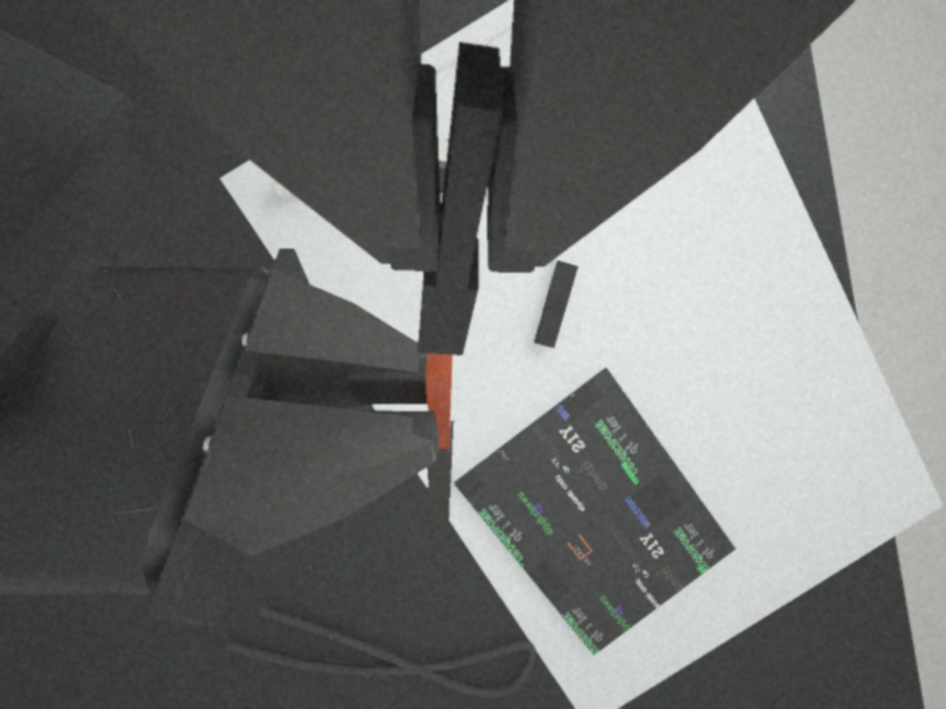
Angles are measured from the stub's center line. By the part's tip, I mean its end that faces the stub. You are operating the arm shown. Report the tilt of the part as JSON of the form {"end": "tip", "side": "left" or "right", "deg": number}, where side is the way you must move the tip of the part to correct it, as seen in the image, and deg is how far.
{"end": "tip", "side": "right", "deg": 5}

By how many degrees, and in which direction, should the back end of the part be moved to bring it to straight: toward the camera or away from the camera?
3°, away from the camera

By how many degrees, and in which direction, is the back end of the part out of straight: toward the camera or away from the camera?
3°, toward the camera

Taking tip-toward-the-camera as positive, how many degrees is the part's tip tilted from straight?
-3 degrees

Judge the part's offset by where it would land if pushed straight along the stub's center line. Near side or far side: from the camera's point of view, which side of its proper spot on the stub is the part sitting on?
Far side

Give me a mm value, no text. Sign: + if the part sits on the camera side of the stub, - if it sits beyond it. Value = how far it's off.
-2.0

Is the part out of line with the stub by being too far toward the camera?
No
